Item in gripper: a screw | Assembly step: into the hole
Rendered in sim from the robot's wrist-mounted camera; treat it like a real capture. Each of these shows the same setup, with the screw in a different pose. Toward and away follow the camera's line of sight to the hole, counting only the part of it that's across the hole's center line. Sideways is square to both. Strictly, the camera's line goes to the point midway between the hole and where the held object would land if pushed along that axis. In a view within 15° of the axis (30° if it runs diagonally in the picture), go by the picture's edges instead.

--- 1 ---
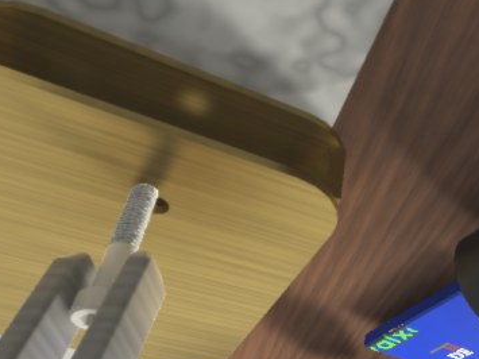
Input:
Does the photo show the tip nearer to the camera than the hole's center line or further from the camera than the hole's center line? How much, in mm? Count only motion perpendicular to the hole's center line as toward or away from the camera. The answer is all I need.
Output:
Nearer, 3 mm
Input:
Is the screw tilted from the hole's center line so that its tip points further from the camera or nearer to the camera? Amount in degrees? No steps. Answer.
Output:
Further, 4°
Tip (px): (145, 191)

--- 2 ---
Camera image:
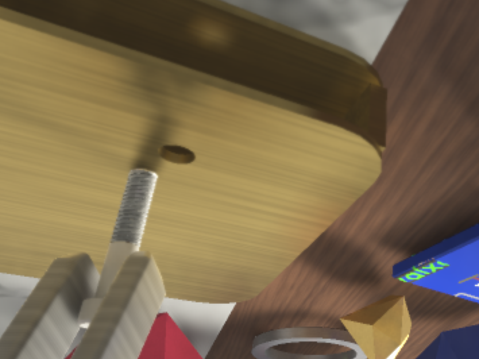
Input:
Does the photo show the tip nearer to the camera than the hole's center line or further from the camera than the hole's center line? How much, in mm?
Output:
Further, 7 mm
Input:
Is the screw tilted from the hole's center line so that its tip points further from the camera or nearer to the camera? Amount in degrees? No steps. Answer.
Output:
Nearer, 6°
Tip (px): (143, 173)

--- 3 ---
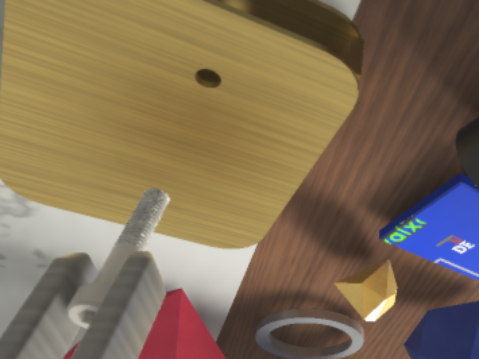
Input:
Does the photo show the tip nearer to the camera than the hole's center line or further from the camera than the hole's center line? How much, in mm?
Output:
Nearer, 1 mm
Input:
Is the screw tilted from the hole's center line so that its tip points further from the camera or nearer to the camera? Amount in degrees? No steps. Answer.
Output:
Further, 9°
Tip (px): (157, 196)

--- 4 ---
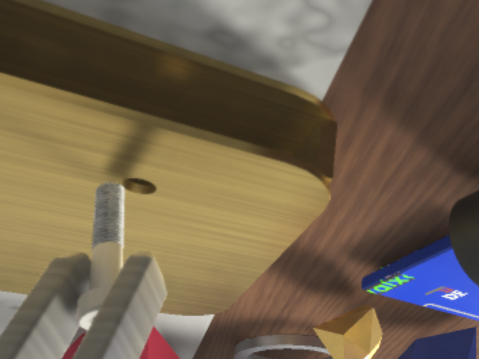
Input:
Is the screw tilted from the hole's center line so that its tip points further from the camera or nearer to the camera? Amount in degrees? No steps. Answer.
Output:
Further, 15°
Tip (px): (110, 189)

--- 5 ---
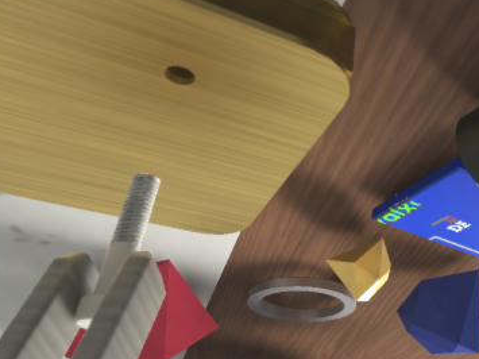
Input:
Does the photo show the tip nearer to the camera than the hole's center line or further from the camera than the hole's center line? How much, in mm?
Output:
0 mm
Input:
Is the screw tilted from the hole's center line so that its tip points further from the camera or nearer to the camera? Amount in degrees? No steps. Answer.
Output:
0°
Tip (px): (146, 179)

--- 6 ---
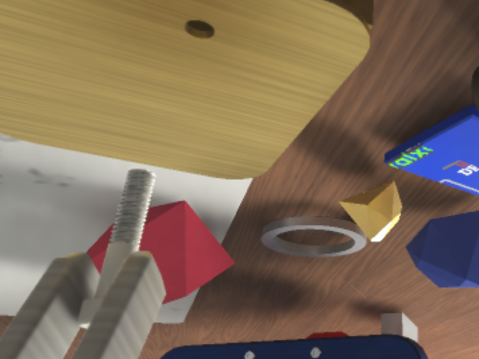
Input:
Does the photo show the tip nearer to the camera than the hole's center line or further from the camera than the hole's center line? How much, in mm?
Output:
Further, 2 mm
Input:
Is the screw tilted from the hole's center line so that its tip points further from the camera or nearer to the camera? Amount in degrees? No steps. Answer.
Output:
0°
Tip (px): (142, 173)

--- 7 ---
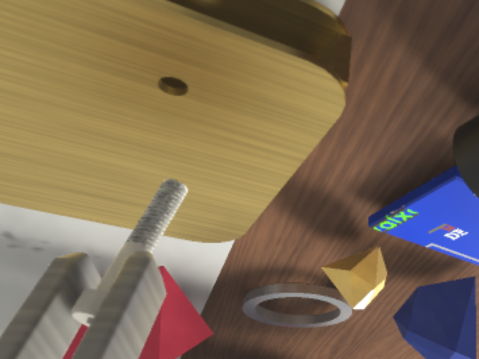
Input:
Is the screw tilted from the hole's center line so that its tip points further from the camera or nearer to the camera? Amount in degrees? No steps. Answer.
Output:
0°
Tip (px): (175, 185)

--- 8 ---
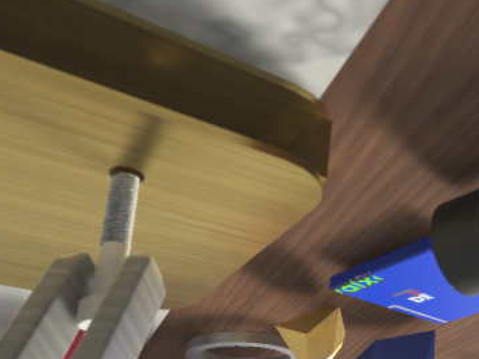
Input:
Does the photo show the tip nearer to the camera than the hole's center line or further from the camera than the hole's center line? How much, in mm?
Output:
0 mm
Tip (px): (125, 179)
